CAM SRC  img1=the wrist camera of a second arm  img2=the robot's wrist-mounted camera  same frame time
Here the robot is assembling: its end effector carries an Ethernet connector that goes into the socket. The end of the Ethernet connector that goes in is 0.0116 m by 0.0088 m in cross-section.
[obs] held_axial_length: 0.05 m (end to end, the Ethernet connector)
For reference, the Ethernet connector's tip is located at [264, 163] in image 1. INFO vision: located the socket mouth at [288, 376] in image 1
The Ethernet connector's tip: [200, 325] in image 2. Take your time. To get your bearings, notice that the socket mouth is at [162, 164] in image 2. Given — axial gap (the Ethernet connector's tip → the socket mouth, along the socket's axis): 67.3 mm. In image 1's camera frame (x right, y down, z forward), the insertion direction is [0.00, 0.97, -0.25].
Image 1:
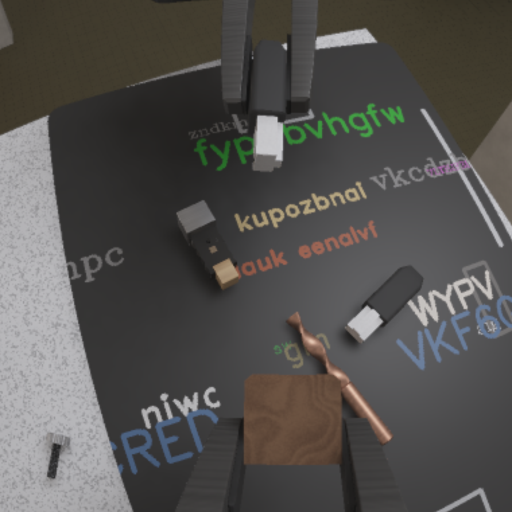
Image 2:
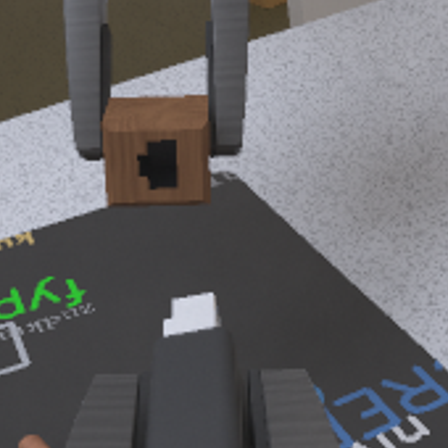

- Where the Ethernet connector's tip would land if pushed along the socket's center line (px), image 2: [198, 182]
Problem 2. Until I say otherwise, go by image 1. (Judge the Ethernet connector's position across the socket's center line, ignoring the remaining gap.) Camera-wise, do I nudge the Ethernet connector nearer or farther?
nearer
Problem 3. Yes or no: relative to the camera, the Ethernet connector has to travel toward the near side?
Yes
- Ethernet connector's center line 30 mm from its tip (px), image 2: [202, 433]
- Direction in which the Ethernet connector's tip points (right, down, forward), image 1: [0.00, 0.97, -0.25]
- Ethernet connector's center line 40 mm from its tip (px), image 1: [268, 68]
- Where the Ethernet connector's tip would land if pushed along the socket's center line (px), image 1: [260, 376]
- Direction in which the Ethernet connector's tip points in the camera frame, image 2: [-0.02, -0.24, 0.97]
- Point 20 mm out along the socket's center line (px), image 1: [288, 304]
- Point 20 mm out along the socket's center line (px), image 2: [159, 196]
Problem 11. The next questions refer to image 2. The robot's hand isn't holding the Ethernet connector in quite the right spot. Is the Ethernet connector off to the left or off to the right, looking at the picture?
It's off to the right.
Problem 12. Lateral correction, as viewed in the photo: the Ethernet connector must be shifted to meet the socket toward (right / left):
Left
